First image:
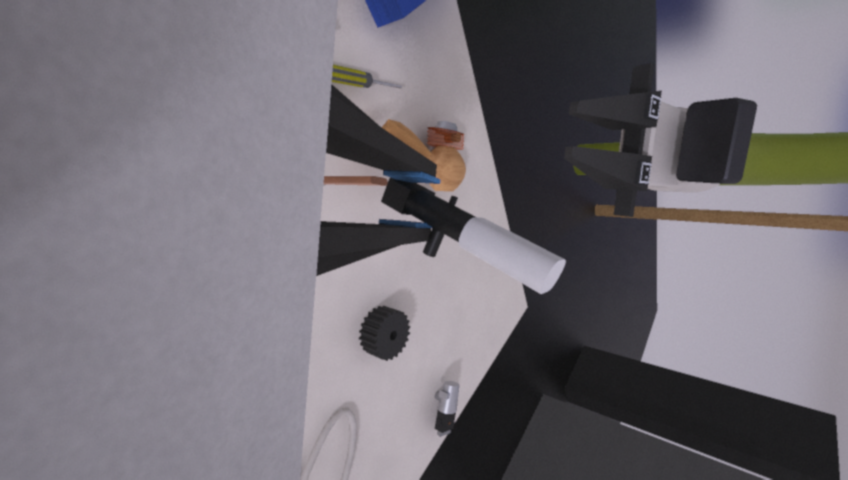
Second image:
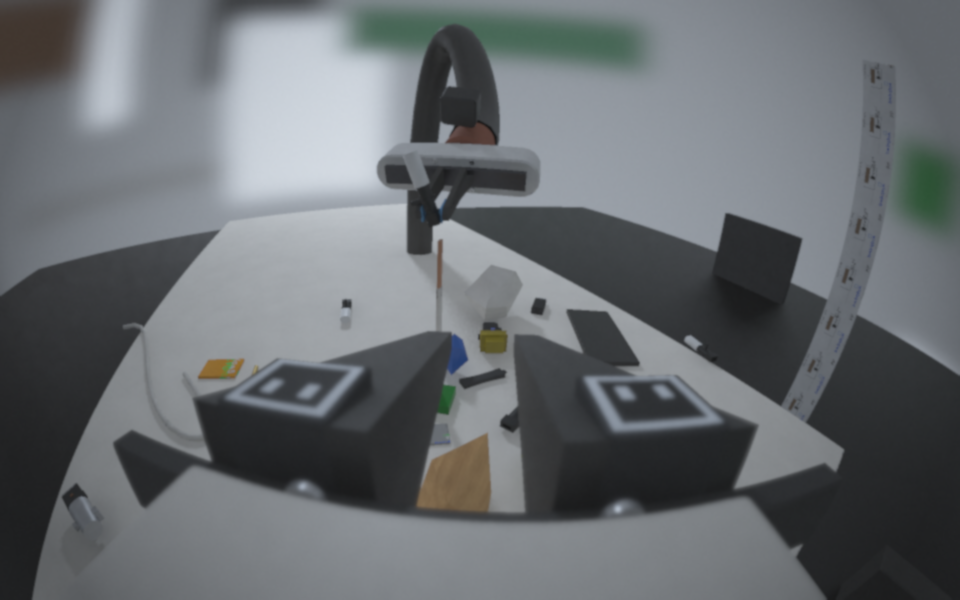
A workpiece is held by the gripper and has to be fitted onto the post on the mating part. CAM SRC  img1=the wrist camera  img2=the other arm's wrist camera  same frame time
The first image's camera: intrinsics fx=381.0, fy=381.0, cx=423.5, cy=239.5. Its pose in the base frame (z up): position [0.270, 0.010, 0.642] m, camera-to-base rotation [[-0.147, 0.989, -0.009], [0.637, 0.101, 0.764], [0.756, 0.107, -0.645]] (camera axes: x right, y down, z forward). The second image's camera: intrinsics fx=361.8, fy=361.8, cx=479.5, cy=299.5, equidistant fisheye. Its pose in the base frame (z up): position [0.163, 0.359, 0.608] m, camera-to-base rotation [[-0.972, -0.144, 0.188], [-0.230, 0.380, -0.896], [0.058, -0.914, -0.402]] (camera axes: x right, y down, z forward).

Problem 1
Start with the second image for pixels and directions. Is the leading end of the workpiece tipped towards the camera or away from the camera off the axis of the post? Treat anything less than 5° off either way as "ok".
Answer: ok
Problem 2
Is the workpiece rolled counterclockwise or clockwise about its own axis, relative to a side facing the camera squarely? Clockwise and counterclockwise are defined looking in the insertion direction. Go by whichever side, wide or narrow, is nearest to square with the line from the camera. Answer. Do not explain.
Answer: clockwise
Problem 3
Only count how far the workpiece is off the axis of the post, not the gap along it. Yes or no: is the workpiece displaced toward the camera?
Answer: No
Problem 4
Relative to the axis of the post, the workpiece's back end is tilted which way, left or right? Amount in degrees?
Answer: 22° left
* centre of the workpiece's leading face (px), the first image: (398, 191)
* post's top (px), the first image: (379, 180)
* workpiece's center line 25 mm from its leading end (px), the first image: (455, 223)
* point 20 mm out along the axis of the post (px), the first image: (420, 181)
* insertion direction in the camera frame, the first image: [-0.76, -0.11, 0.65]
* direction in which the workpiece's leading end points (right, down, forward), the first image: [-0.74, -0.45, 0.50]
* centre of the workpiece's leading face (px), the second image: (436, 223)
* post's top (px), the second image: (440, 240)
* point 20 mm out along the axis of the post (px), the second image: (441, 214)
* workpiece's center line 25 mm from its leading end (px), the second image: (425, 193)
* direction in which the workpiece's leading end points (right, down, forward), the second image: [0.31, 0.85, 0.43]
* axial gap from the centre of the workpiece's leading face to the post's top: 12 mm
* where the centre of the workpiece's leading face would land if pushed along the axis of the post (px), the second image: (436, 239)
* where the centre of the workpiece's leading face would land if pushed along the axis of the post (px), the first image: (373, 190)
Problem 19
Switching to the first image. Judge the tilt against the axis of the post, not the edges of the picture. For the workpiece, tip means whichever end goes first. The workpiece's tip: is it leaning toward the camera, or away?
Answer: toward
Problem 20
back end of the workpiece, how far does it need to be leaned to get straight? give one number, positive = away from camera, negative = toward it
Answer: -4°
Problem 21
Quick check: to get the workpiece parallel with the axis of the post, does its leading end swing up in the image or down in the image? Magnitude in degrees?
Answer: 21° down
